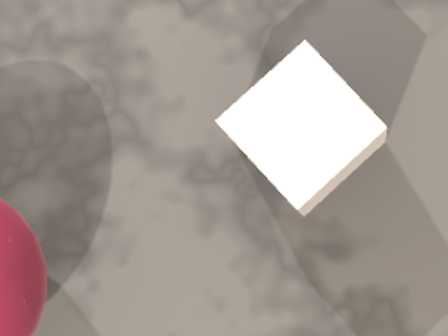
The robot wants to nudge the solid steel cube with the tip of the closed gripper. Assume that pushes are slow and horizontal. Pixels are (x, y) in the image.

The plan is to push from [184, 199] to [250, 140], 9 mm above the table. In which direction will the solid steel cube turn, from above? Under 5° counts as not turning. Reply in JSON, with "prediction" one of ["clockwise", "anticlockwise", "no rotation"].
{"prediction": "clockwise"}
